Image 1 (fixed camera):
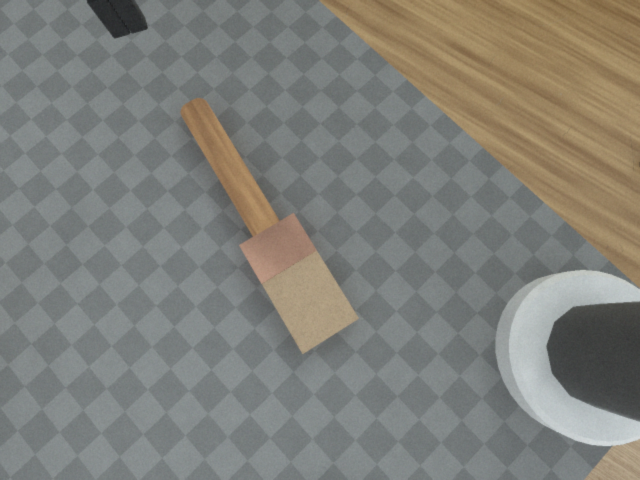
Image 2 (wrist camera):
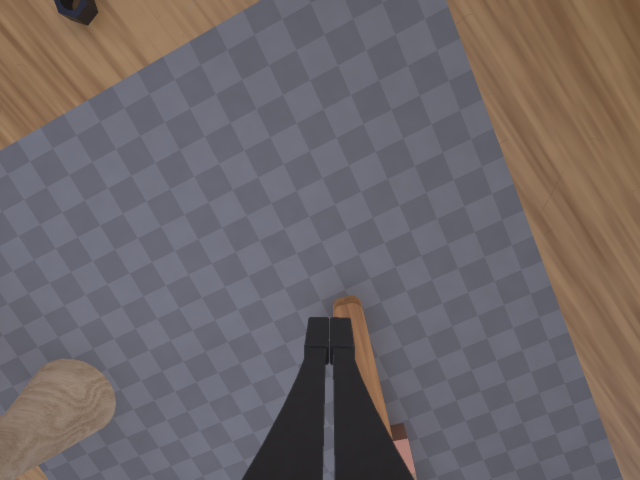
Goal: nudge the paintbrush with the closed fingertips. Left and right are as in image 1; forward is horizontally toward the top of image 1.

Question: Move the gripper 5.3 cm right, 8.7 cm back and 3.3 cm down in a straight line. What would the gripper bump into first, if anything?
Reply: Nothing
